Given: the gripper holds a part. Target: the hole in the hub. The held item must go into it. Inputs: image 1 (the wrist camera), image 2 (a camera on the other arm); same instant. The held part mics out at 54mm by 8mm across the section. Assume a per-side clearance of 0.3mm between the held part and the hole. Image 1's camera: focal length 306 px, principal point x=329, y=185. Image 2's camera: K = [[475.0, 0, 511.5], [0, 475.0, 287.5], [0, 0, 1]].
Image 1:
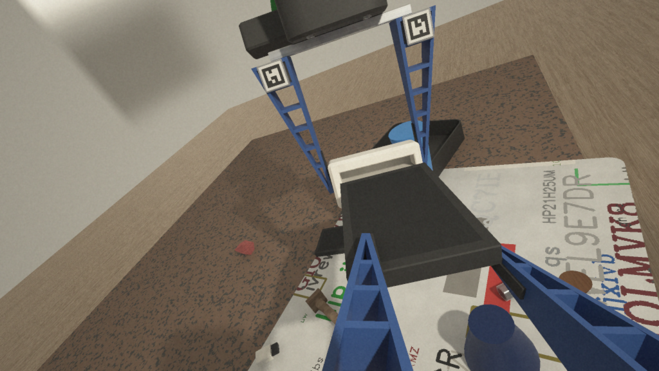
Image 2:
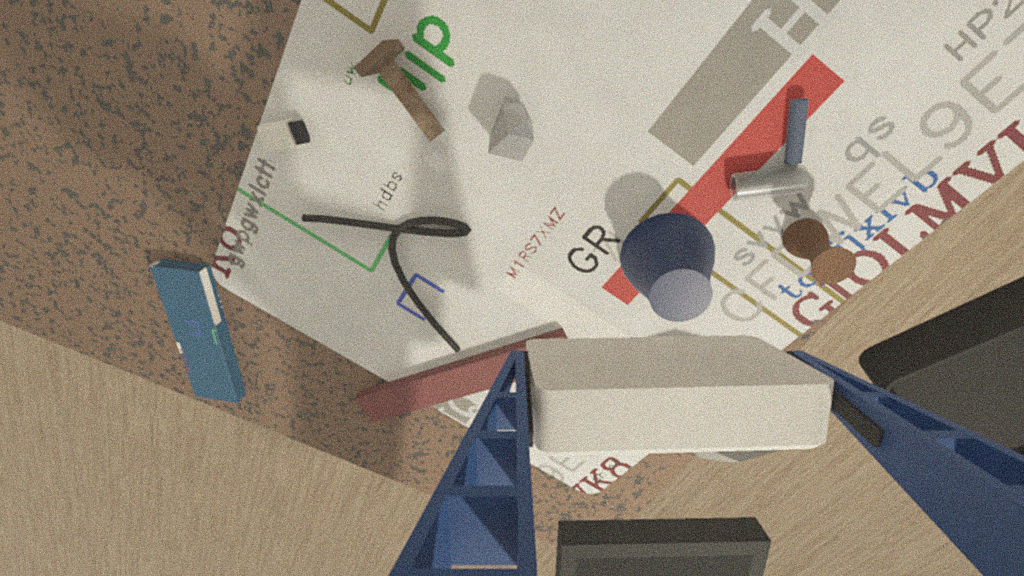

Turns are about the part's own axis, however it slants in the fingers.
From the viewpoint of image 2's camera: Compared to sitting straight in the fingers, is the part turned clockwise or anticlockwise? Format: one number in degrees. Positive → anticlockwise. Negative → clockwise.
-16.4
